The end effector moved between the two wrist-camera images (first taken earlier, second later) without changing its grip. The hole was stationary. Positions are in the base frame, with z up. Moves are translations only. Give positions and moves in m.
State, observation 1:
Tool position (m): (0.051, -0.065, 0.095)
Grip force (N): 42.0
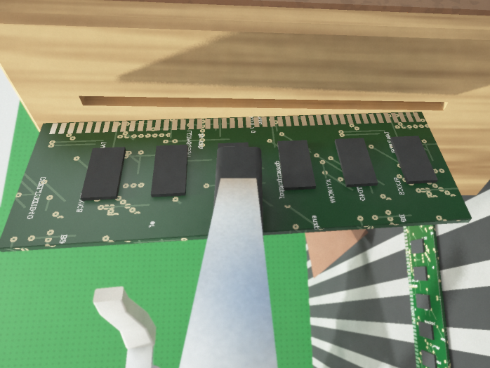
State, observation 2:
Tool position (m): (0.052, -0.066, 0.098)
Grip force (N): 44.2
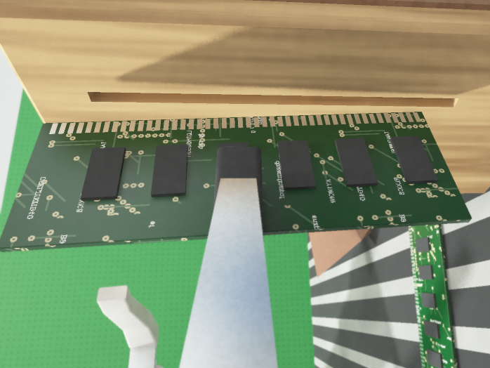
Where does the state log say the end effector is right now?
(0.052, -0.066, 0.098)
